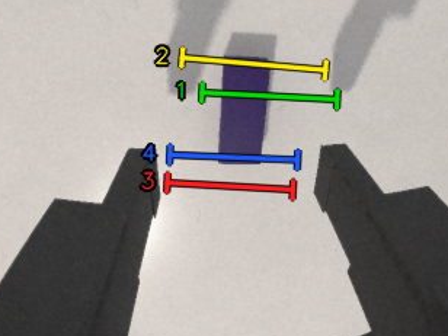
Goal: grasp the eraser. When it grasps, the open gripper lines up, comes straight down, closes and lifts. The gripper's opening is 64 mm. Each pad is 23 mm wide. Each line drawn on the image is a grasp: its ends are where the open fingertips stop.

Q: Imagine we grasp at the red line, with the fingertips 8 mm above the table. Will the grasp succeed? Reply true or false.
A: false
